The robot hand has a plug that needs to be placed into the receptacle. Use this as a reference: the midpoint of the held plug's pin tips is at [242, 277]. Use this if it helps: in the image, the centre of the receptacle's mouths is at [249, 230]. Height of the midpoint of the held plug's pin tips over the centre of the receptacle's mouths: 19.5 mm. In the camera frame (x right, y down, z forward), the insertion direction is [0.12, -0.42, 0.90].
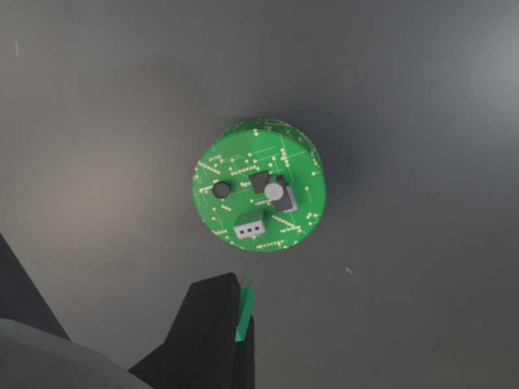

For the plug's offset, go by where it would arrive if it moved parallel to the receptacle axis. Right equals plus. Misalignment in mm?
1.5 mm

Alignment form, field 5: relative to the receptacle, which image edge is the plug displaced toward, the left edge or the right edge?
Right edge

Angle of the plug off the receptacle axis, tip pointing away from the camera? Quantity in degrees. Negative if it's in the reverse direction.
4

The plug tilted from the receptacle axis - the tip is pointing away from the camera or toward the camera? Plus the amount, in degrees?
away, 4 degrees

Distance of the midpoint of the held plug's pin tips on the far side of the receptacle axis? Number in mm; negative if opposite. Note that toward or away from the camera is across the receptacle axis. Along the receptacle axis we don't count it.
1.8

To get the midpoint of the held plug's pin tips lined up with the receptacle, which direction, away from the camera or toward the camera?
toward

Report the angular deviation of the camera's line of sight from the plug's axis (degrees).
37 degrees

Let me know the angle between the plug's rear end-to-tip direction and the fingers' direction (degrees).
9 degrees
